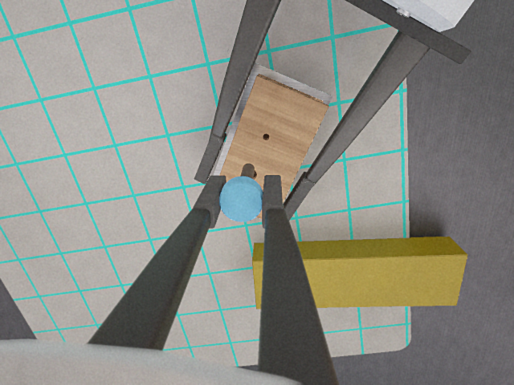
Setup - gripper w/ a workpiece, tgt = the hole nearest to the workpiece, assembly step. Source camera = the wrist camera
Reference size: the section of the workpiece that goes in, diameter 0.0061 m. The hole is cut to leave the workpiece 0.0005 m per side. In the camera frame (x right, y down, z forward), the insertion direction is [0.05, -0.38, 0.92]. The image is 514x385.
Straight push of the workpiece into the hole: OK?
Not yet. Shift the workpiece 1.6 mm right and 7.2 mm away from the camera. Then push it straight in.
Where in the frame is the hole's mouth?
[250, 174]
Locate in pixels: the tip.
[248, 168]
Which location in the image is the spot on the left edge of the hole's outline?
[244, 173]
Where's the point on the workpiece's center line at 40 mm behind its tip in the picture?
[241, 201]
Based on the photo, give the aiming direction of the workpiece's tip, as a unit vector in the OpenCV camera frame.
[0.05, -0.38, 0.92]
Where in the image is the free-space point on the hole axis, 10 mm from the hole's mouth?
[249, 181]
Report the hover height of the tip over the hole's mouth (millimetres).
12.0 mm
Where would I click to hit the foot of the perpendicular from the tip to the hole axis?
[248, 182]
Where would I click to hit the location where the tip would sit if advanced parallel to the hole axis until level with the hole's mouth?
[250, 161]
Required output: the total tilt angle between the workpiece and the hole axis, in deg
0 degrees
